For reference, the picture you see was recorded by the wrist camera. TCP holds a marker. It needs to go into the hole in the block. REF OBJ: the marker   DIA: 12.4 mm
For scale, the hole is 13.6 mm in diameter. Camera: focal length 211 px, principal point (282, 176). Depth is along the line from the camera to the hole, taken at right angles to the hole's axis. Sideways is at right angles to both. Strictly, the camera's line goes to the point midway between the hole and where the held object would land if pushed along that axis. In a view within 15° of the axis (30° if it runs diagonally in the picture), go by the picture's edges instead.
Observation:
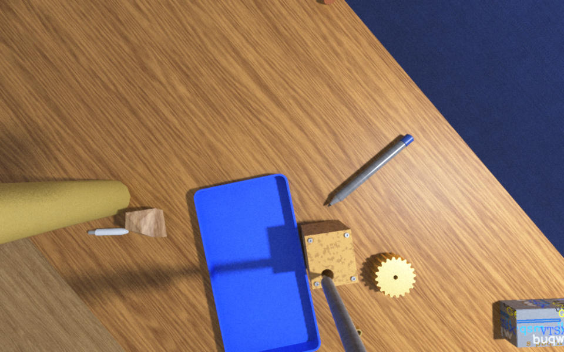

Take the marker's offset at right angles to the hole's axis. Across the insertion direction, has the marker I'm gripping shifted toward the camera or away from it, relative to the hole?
It has shifted toward the camera.
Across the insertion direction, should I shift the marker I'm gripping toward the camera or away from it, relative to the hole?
I should shift it away from the camera.
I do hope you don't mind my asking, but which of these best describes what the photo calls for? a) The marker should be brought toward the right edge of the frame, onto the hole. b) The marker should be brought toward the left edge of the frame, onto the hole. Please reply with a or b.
a
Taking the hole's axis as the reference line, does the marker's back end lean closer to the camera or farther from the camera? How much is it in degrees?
0°
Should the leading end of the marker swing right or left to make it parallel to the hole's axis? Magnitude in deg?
0°
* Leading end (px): (323, 275)
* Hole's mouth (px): (327, 275)
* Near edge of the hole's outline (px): (324, 269)
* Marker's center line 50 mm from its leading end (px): (335, 302)
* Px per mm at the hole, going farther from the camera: 0.9
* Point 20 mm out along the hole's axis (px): (331, 284)
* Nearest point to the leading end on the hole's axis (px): (327, 276)
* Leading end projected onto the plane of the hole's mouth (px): (323, 274)
